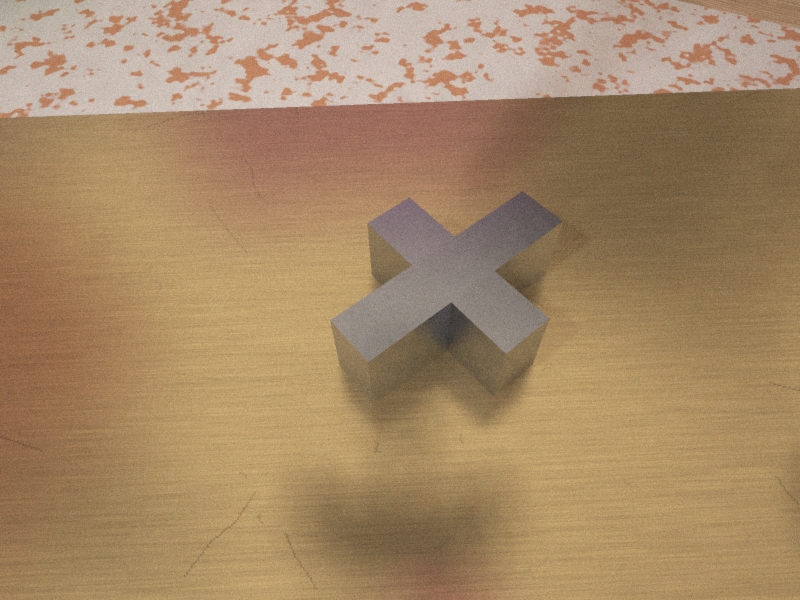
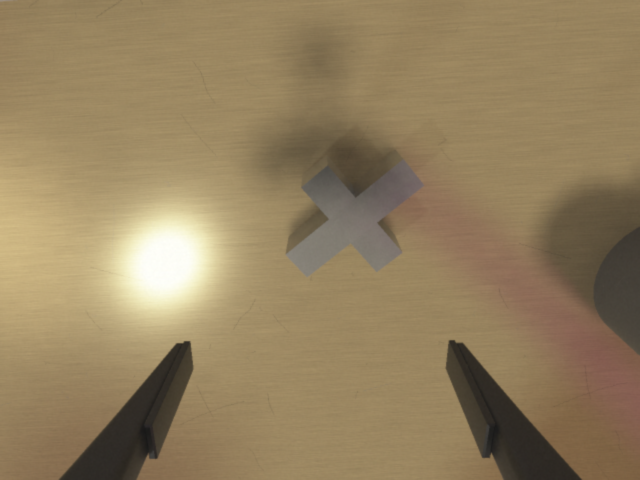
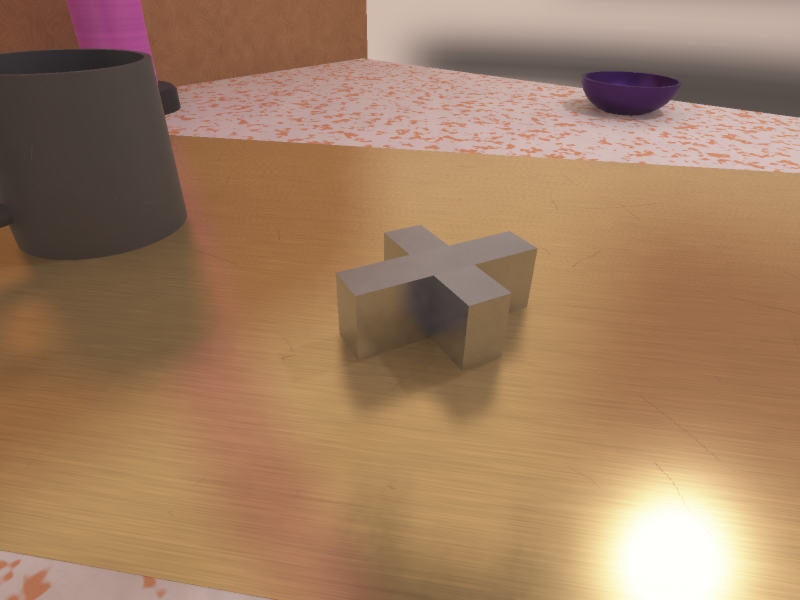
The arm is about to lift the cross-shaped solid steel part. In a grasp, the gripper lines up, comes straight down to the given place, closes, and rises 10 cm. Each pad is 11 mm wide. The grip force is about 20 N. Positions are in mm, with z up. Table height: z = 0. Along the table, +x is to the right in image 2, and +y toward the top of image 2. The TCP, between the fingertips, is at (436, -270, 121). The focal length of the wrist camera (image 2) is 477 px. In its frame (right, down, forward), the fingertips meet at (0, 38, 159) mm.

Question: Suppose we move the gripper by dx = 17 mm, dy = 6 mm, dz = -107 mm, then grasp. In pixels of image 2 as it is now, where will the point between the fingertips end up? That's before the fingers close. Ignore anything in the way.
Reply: (351, 230)

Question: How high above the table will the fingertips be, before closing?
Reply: 14 mm

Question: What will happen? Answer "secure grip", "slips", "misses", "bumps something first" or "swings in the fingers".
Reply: secure grip

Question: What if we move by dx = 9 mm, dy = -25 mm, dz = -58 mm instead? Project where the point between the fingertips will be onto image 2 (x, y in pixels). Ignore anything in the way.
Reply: (338, 328)

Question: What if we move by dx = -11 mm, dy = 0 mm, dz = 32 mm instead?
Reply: (277, 423)

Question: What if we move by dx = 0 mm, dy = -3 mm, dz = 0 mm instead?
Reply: (319, 361)

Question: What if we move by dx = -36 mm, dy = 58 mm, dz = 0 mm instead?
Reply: (196, 186)

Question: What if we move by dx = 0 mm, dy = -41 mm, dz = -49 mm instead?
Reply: (319, 368)

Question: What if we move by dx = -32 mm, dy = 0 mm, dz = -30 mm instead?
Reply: (238, 310)

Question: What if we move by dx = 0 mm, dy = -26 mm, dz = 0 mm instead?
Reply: (319, 416)

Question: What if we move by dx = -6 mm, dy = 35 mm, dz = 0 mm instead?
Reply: (299, 256)
